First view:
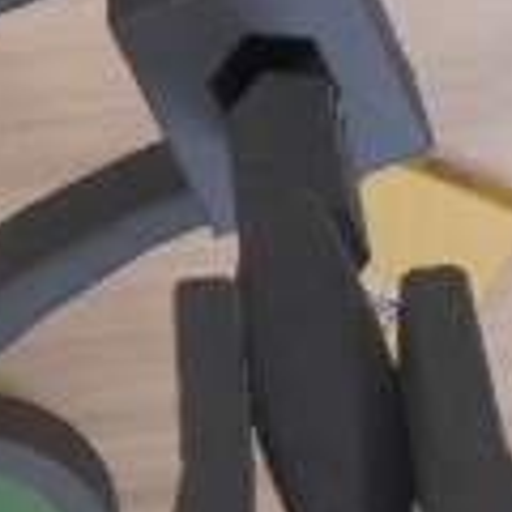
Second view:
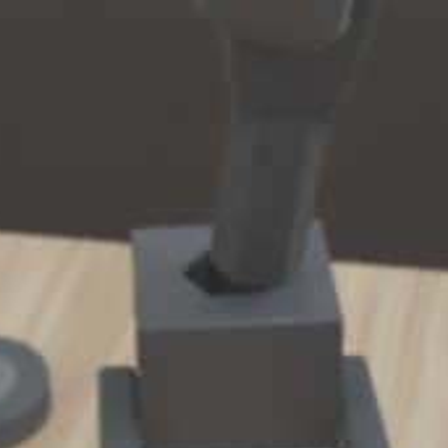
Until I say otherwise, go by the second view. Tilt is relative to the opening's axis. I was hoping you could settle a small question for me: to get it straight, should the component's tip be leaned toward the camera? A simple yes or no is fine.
Yes

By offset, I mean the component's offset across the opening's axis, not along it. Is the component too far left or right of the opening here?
right

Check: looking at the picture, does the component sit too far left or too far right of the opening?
Too far right

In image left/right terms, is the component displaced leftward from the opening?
No

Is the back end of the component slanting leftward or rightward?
It slants rightward.
